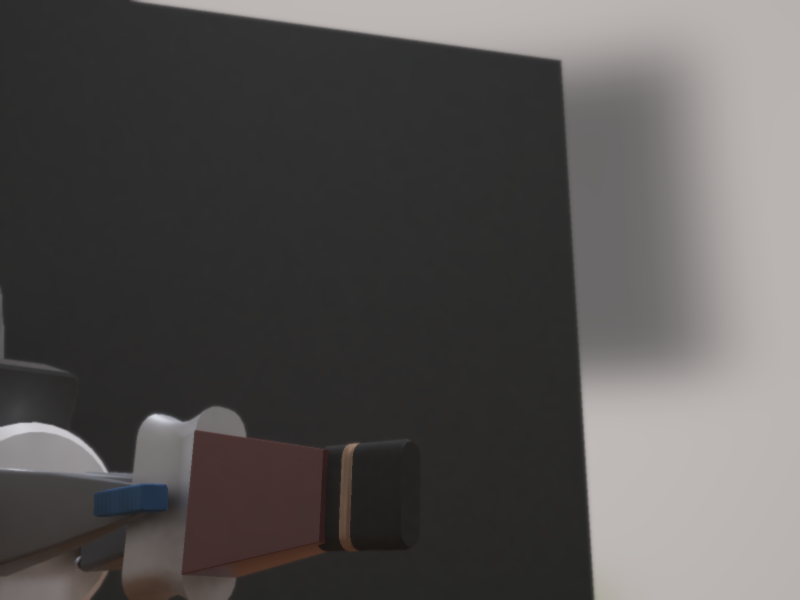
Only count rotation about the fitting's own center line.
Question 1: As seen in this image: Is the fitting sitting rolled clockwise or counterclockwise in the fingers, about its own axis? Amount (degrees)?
4.9° clockwise
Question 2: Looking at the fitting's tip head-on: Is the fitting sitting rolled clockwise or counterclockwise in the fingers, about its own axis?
Clockwise
